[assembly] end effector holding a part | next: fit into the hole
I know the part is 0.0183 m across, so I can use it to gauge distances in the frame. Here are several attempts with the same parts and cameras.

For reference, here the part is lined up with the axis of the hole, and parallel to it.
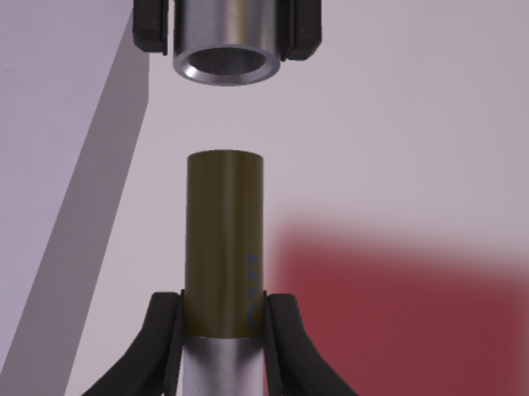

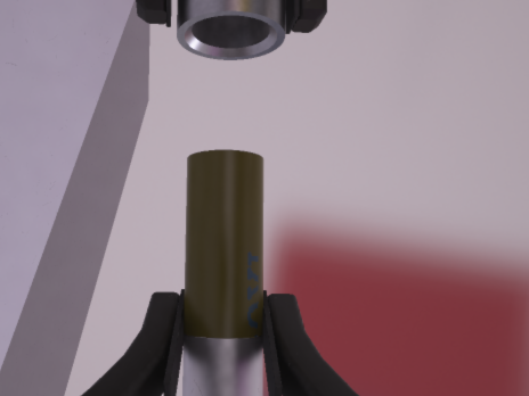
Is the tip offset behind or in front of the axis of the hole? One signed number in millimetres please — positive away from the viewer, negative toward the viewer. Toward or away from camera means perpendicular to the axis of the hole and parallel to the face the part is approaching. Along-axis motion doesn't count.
+1.9
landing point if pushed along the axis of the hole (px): [226, 41]

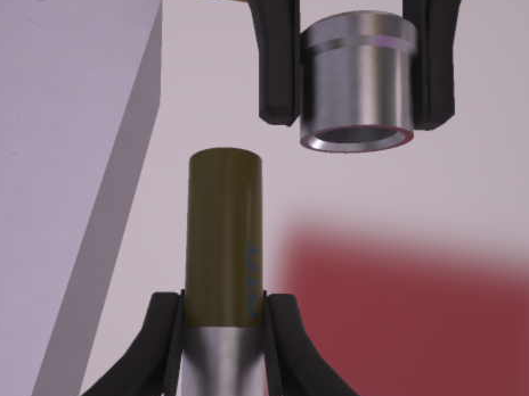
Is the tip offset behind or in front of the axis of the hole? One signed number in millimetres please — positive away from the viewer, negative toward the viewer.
+2.7
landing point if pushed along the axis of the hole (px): [225, 146]

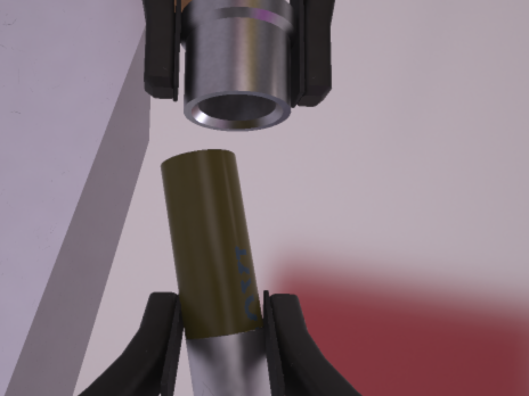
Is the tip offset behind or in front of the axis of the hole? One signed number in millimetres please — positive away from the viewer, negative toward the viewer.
+0.9
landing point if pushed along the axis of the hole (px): [198, 114]

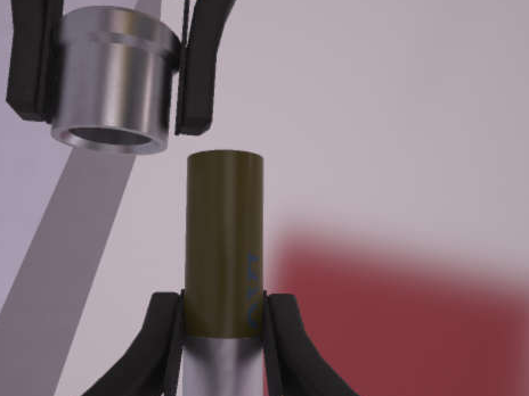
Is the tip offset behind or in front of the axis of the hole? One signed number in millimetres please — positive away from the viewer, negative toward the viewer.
+3.5
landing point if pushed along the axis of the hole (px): [225, 155]

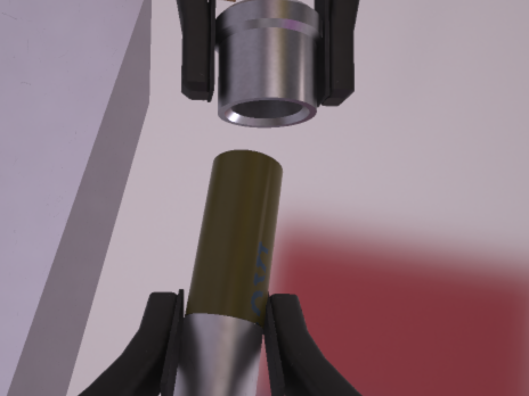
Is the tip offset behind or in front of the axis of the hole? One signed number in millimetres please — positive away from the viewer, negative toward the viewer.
-1.8
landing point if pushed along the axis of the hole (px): [248, 112]
